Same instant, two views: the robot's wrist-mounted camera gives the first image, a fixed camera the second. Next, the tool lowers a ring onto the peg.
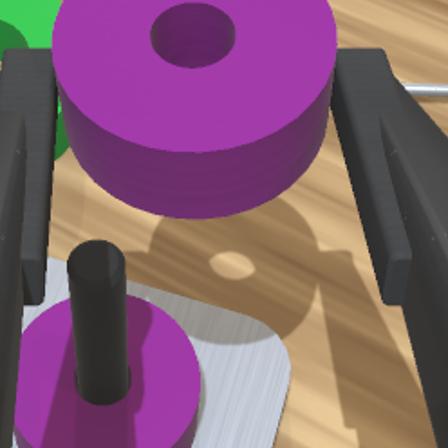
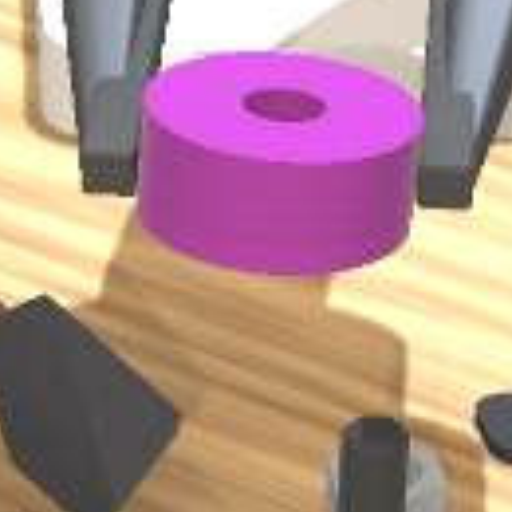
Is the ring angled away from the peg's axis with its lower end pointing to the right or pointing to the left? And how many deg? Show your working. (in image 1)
Lower end at (195, 107)
10 mm back along its center line: (193, 64)
If it were straight, that would be at (197, 62)
The difference has a component of 3.9 px to the left
At about 7.28 px/mm, that's 3.9 / 7.28 = 0.5 mm
Its back end leans asin(0.5 / 10) = 3° that way, so its lower end points to the right
Final answer: right, 3 degrees
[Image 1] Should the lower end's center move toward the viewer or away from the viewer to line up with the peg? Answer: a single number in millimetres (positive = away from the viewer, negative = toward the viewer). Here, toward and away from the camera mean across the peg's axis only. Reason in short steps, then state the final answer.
Image 1: lower end at (195, 107), peg at (95, 261)
Image 2: lower end at (273, 214), peg at (375, 427)
Let g be the gap along the axis, d the offset away from image 1's camera, and s the offset to the right in image 1
s ≈ 15.3 mm
In image 1 it looks 21.0 mm out along the axis: 0.51 g + 0.86 d - 0.07 s = 21.0
In image 2 it looks 27.9 mm out along the axis: 0.87 g - 0.5 d + 0.02 s = 27.9
Solving: g = 34.7 mm, d = 5.1 mm
Final answer: -5.1
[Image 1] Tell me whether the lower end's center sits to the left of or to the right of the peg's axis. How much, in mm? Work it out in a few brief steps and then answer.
Lower end at (195, 107), peg at (95, 261)
Gap along the axis ≈ 34.7 mm
Pushed straight on, it lands at (187, 235)
Its miss has a component of 91.8 px to the right
Scale that way ≈ 6.01 px/mm
Offset = 91.8 / 6.01 = 15.3 mm
Final answer: right, 15.3 mm
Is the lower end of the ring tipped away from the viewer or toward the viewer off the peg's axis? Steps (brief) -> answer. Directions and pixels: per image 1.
If it were straight, the ring would be seen about 38° from end-on
It's seen about 37° from end-on
Its back end leans 38 - 37 = 1° toward the viewer, so its lower end points away from the viewer
Final answer: away
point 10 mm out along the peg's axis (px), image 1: (93, 228)
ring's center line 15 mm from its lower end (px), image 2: (283, 113)
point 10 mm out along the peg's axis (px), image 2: (378, 365)
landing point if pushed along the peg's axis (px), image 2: (264, 438)
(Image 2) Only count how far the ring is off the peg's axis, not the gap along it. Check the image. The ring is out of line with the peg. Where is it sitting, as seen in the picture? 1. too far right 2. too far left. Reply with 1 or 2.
2
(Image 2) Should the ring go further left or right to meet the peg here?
right
